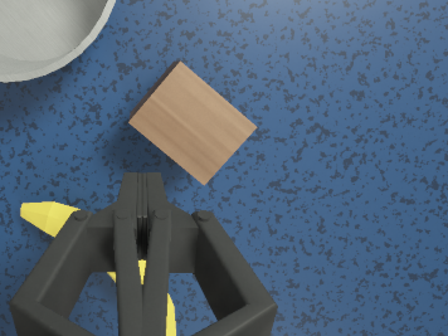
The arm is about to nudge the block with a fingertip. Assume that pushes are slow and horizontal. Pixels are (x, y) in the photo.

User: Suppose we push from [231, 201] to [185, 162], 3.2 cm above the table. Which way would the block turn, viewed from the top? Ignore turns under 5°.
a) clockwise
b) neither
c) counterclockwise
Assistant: a
